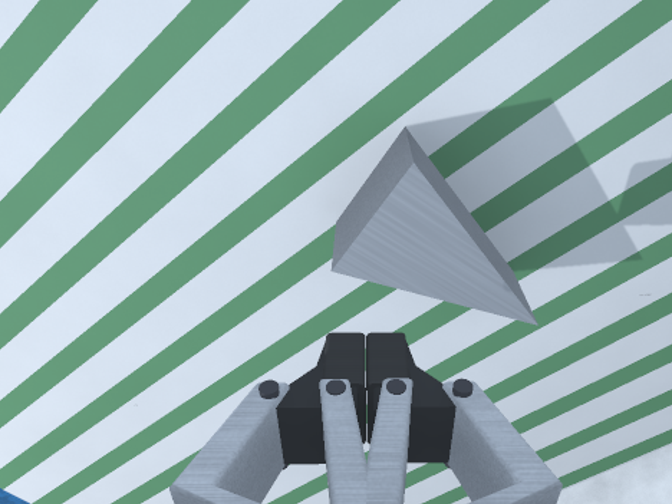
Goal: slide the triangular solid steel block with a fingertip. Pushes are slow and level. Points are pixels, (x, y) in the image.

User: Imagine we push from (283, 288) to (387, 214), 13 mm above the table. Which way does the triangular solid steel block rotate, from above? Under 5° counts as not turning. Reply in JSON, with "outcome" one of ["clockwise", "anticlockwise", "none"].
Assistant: {"outcome": "clockwise"}
